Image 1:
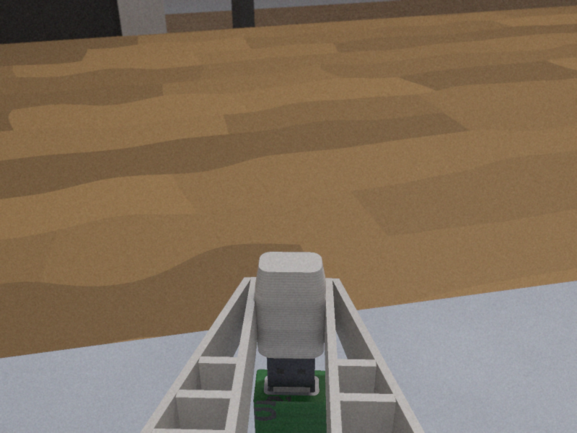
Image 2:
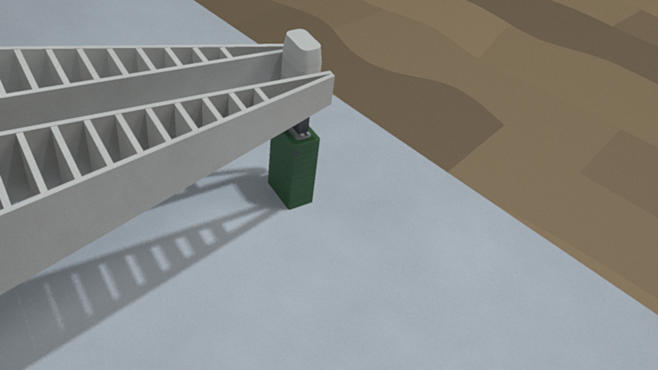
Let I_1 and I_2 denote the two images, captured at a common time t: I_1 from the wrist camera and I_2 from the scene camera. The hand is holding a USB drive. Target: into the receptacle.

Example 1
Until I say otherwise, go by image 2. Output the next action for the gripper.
It's lined up and straight, so guide it straight in.
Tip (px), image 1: [291, 381]
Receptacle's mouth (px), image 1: [291, 385]
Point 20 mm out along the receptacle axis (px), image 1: [291, 325]
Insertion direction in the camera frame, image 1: [0.01, 0.87, 0.50]
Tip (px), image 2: [295, 124]
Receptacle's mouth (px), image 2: [295, 127]
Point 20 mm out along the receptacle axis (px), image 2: [299, 84]
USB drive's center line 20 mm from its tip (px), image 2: [299, 81]
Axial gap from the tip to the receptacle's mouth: 2 mm
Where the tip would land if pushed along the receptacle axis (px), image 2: [295, 127]
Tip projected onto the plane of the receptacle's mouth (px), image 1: [291, 385]
